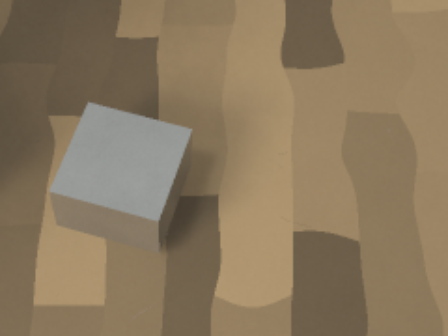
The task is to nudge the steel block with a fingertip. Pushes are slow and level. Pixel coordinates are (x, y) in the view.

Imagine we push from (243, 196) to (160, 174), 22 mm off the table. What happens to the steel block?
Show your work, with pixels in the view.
In the view, it goes mostly left.
The center of mass is at (123, 177). Projected to the push's height, it's at (122, 168).
The push's line passes through the center of mass.
Pushing left, through the center of mass, slides it with almost no turn.
Answer: It slides along with almost no turn.
